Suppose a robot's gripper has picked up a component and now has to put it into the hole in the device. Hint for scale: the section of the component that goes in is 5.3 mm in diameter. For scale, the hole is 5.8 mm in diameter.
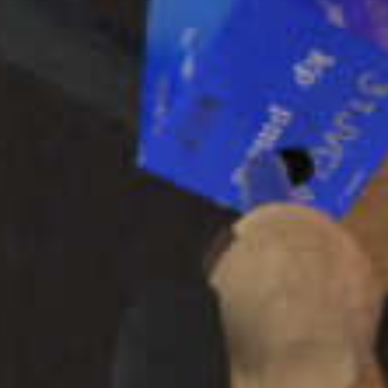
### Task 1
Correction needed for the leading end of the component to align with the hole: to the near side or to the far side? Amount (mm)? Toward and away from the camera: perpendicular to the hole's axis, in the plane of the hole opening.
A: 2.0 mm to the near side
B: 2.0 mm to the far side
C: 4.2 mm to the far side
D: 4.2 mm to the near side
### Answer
C
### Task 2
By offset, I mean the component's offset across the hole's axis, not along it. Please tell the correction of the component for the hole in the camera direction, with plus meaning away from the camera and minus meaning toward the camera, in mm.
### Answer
+4.2 mm
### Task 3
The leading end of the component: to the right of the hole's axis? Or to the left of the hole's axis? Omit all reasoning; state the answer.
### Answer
Left
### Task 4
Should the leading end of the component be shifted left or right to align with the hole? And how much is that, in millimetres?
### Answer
3.3 mm right
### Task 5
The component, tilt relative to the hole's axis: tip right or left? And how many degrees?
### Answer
4 degrees left
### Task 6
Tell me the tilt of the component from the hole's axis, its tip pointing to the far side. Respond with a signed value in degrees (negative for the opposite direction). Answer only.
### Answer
2
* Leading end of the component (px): (262, 171)
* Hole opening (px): (290, 167)
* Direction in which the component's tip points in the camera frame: [-0.01, -0.56, 0.83]
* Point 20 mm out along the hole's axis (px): (304, 263)
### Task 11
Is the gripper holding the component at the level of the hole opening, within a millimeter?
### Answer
No
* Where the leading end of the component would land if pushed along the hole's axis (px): (258, 141)
